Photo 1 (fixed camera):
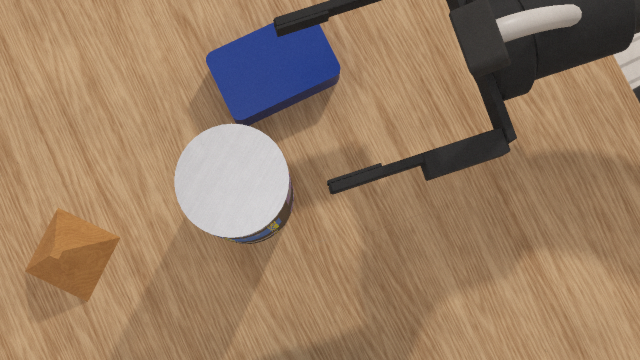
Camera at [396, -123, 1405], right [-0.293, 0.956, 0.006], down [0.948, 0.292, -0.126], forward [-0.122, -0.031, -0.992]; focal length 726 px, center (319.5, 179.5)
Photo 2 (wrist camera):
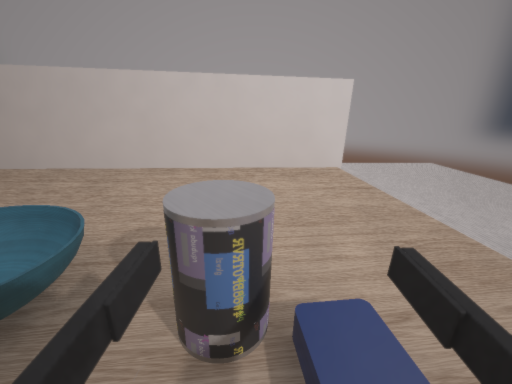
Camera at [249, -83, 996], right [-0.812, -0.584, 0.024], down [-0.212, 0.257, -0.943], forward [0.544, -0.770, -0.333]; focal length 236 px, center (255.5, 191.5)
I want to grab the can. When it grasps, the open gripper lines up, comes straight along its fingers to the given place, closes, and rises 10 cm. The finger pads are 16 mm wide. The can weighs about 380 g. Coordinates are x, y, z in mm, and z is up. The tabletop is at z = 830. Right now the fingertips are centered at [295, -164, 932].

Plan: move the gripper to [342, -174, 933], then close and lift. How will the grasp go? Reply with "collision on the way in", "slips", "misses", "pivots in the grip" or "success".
slips
